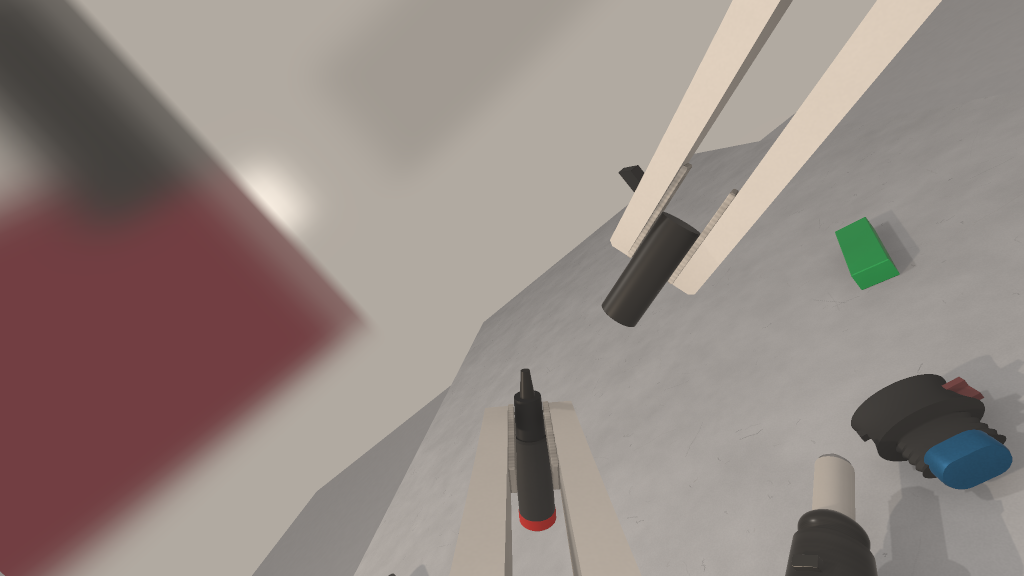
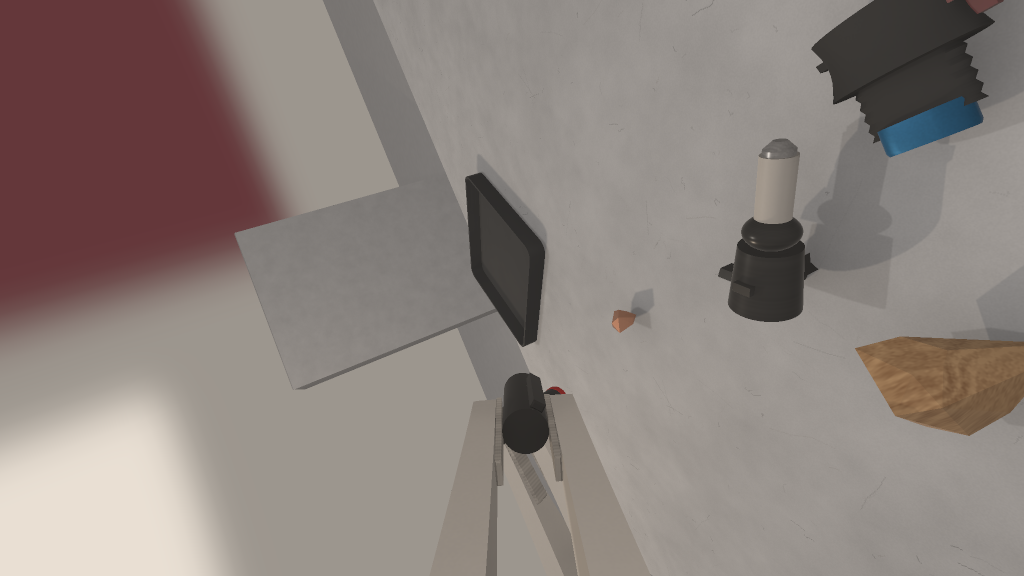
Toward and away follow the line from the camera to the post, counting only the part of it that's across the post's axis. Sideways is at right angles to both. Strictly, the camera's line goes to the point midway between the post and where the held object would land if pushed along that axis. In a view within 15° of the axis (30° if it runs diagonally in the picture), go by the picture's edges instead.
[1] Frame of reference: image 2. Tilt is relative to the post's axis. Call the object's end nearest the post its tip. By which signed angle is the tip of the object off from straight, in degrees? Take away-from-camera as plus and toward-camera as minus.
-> +29°

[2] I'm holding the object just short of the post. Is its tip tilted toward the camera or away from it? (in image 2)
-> Away from the camera.

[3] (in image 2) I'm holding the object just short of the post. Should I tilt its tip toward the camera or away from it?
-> Toward the camera.

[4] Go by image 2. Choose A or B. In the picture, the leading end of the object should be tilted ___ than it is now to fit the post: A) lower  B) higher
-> A

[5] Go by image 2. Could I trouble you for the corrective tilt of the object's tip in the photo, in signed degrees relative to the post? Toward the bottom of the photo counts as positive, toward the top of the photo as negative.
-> +17°

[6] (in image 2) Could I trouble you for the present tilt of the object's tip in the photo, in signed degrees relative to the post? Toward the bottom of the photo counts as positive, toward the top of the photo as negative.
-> -17°

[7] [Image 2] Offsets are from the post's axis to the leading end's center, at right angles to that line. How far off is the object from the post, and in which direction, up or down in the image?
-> 10.6 mm up

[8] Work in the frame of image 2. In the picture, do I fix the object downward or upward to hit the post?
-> Fix it downward in the picture.

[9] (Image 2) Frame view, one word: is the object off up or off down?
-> up

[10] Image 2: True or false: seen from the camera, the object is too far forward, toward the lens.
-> True
